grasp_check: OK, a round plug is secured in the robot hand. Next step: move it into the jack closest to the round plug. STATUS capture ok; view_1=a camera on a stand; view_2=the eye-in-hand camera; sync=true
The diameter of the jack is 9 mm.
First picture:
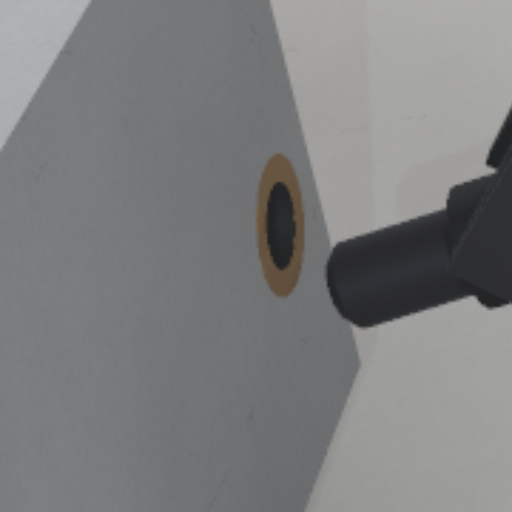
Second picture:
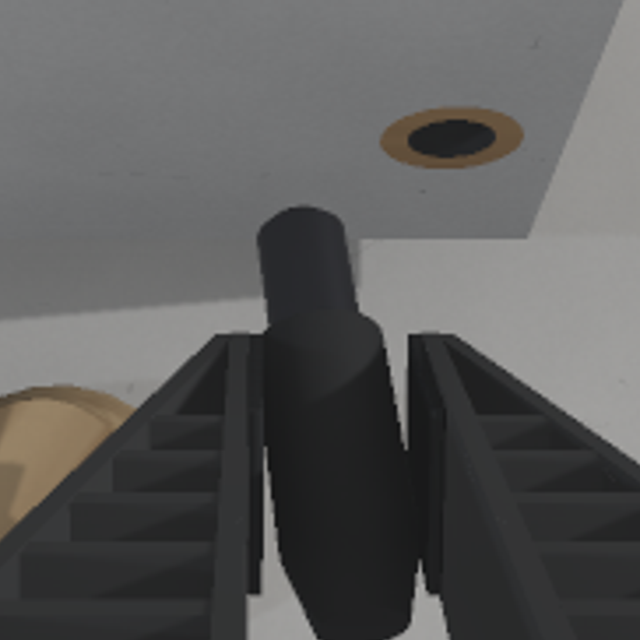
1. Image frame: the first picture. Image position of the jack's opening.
(280, 225)
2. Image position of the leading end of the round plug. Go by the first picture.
(339, 289)
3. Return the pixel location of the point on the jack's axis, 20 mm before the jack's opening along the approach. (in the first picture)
(472, 219)
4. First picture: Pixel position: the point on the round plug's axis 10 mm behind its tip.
(435, 259)
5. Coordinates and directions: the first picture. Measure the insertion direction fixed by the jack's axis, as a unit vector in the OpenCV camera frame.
[-0.98, 0.04, 0.19]
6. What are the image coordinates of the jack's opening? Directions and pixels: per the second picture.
(451, 139)
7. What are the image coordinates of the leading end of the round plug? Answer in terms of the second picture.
(298, 224)
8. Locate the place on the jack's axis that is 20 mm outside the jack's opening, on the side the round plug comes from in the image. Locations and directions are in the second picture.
(461, 324)
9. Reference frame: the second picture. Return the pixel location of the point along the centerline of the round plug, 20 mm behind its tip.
(327, 402)
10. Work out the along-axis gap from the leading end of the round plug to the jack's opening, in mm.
10.8
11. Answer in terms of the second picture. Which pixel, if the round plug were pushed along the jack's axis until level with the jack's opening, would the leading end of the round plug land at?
(297, 125)
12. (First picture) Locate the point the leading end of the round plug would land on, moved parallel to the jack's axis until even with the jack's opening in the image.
(231, 292)
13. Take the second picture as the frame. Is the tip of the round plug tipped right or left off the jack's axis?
left
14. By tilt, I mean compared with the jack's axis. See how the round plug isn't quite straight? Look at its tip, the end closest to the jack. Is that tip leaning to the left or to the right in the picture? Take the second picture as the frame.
Left
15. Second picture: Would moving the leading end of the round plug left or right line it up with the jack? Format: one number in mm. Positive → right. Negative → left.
15.5
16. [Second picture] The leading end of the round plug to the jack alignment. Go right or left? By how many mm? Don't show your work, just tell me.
15.5 mm right
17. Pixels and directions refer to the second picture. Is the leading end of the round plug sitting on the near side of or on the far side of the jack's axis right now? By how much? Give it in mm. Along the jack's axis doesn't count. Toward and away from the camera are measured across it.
4.5 mm to the near side
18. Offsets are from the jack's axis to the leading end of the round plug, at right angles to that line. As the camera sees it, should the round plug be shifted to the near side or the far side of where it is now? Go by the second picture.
the far side
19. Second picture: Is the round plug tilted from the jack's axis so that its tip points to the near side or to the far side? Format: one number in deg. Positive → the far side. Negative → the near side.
13.1
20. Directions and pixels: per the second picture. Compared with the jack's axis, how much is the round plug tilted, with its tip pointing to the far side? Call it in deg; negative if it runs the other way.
13.1
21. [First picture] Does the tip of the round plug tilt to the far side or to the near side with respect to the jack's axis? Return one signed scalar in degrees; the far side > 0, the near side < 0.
2.5
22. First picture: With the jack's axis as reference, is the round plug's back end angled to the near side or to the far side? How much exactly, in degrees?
2.5° to the near side
